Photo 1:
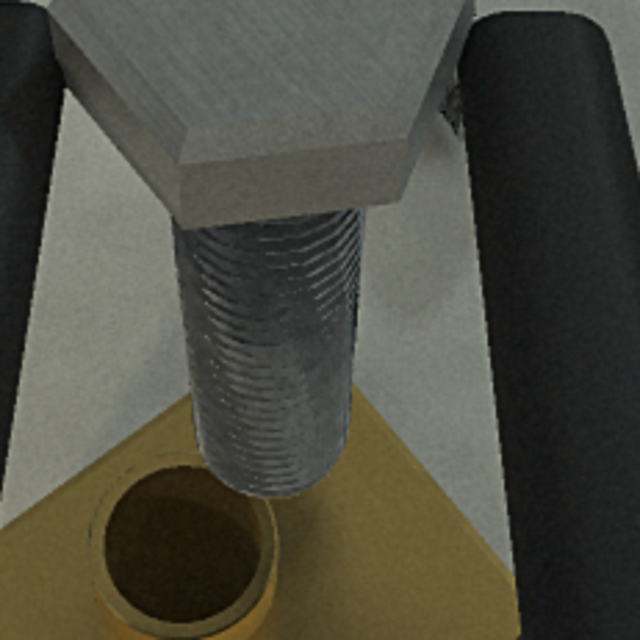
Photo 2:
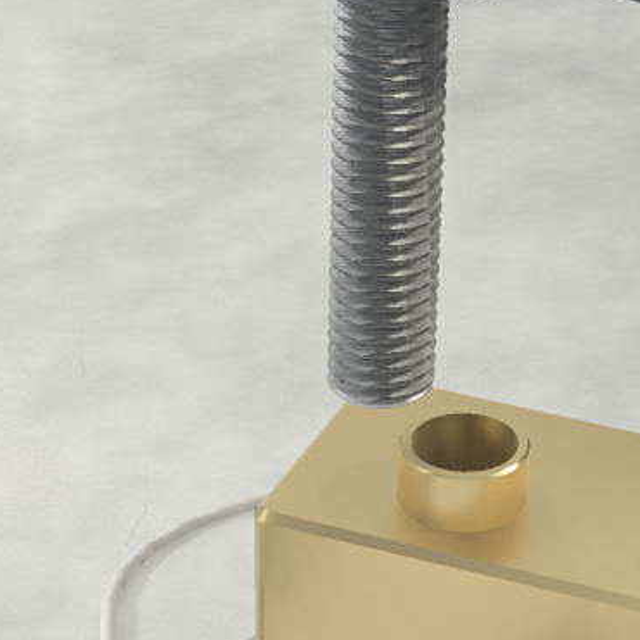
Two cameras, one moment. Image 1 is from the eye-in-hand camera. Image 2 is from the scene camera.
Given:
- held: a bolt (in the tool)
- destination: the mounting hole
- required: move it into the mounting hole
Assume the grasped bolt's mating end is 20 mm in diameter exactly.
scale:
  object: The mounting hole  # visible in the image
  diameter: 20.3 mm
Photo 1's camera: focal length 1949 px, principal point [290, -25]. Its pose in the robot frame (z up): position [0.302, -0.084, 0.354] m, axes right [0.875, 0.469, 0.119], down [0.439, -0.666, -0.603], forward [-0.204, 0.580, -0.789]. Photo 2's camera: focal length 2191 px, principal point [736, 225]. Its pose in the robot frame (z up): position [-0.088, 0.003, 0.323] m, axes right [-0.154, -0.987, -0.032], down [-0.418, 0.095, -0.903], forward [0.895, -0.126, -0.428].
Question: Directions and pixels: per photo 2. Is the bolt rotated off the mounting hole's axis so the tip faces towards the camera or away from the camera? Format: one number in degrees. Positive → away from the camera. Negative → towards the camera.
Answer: 0.6
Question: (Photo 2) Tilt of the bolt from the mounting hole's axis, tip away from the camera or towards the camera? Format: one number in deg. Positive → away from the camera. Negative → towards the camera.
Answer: 0.6
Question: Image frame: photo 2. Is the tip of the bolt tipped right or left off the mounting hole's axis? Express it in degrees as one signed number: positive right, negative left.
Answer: -0.5
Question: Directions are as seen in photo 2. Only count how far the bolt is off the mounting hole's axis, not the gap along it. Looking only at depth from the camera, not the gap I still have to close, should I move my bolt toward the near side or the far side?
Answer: Toward the near side.
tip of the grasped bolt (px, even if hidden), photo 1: [271, 426]
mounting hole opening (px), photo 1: [182, 542]
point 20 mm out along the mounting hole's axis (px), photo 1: [178, 492]
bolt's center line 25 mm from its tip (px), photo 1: [270, 351]
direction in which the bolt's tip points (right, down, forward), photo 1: [0.00, 0.54, 0.84]
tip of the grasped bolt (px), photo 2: [380, 382]
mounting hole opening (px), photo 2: [464, 442]
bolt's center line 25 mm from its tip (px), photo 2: [384, 265]
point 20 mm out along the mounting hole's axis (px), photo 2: [468, 350]
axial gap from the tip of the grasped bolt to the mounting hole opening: 10.6 mm
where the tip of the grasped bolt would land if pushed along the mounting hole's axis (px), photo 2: [379, 430]
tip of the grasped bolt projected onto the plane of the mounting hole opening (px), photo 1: [270, 454]
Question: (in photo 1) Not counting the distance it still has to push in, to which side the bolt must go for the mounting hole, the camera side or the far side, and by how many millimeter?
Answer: To the camera side, 11.2 mm.
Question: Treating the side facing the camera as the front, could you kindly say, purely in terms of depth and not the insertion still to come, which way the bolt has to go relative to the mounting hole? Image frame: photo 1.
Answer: Toward the front
